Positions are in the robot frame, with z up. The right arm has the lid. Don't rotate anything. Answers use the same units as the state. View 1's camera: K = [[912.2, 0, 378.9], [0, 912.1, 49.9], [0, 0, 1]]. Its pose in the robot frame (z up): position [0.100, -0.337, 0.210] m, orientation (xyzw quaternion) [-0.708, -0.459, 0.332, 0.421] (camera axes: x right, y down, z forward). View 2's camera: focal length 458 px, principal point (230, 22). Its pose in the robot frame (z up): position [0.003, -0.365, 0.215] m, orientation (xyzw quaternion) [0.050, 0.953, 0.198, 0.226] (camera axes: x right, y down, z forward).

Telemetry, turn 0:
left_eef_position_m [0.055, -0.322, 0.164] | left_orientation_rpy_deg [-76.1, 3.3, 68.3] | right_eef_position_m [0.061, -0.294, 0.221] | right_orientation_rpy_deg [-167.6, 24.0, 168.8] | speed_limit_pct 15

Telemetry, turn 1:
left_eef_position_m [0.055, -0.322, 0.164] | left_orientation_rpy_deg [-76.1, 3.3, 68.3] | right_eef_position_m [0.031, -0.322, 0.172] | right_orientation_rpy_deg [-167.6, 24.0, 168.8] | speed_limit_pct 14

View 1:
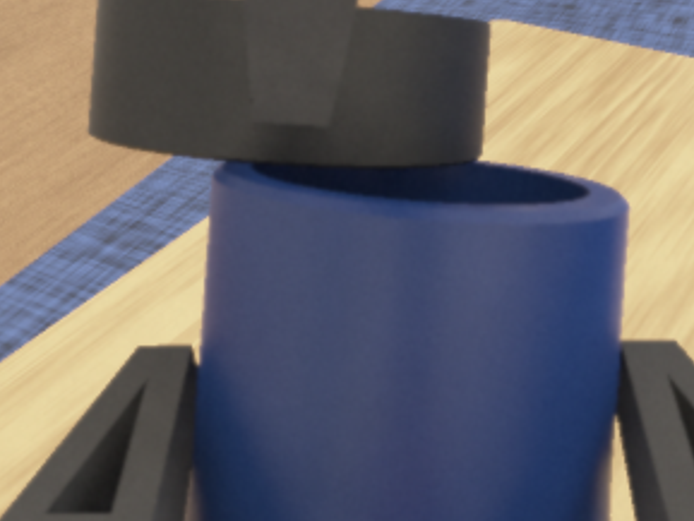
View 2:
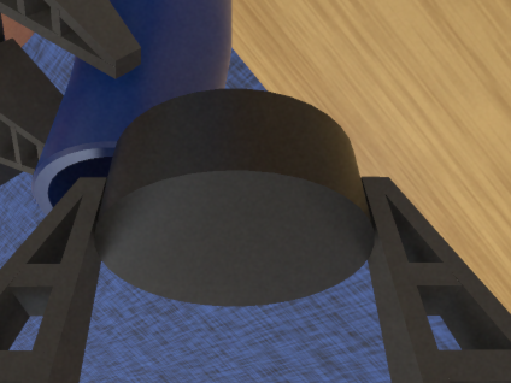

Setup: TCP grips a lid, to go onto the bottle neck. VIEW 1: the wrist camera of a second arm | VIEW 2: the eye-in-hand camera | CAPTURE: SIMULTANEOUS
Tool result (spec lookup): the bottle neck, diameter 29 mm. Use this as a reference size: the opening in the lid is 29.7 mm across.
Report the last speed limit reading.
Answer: 14%
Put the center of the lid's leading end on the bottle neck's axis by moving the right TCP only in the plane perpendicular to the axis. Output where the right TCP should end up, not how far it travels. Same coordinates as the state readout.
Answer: [0.048, -0.317, 0.177]
